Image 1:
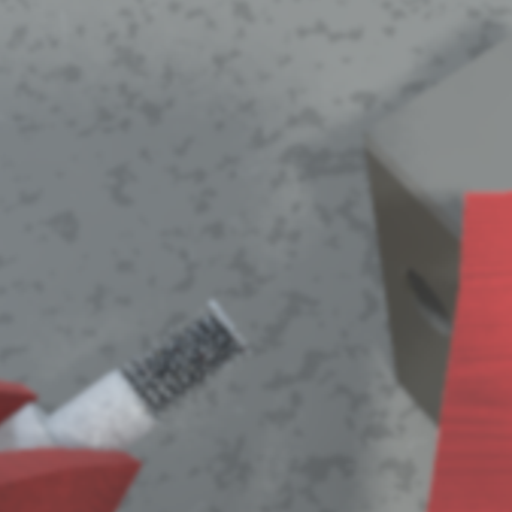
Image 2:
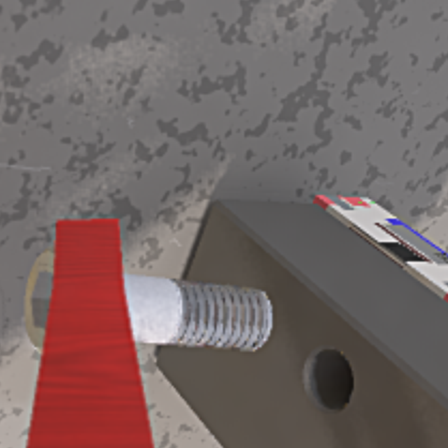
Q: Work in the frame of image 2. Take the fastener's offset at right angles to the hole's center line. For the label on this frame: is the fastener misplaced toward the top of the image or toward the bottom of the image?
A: Top
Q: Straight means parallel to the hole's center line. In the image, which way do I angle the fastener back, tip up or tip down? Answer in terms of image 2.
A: Tip up
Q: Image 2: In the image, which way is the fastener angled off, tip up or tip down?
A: Tip down
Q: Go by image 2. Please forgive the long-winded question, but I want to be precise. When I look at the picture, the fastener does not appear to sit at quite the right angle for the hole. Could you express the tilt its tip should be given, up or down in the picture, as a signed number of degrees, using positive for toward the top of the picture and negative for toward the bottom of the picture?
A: +6°
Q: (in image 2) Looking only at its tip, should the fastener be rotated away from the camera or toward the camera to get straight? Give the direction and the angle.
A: Away from the camera, 4°
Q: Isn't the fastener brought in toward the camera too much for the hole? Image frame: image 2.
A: Yes
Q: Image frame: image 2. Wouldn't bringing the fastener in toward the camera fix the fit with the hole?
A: No
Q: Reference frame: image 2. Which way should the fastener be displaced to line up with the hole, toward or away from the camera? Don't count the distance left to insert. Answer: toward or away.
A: away
